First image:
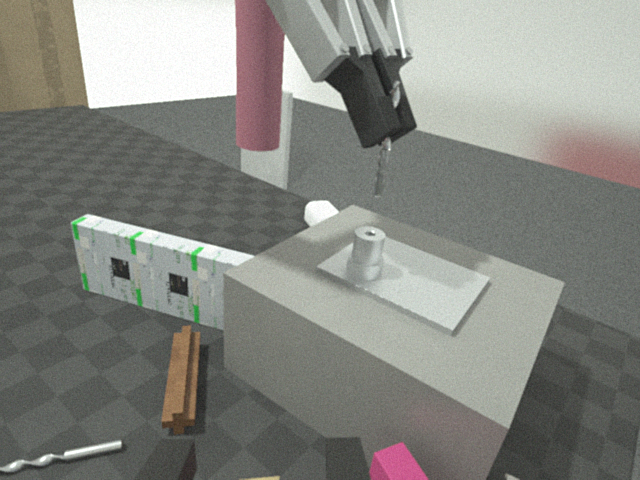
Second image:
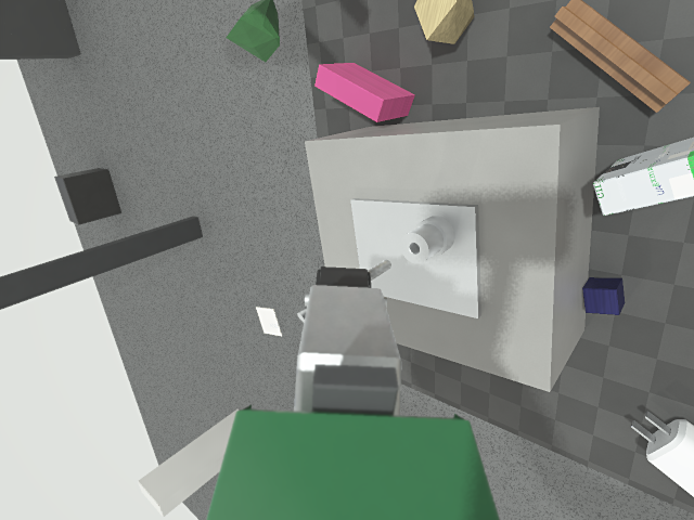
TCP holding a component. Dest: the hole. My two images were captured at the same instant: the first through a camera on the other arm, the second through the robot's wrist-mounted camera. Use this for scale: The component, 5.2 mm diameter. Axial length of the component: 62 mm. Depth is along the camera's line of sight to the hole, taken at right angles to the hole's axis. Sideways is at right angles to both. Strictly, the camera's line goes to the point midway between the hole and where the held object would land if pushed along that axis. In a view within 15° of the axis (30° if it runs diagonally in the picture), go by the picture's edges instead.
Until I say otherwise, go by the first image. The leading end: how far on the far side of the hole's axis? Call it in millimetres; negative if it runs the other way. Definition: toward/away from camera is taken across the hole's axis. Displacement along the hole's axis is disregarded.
0

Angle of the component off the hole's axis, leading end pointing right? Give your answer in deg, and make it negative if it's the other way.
+0.1
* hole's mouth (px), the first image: (370, 233)
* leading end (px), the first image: (377, 195)
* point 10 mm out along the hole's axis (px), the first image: (372, 218)
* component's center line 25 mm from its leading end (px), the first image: (384, 152)
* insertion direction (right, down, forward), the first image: [-0.10, 0.88, 0.47]
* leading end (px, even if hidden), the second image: (387, 264)
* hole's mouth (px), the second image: (414, 248)
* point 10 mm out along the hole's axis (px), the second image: (404, 254)
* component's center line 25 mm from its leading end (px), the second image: (357, 283)
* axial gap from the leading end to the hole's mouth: 25 mm
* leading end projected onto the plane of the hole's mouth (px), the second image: (413, 248)
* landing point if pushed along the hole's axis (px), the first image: (370, 233)
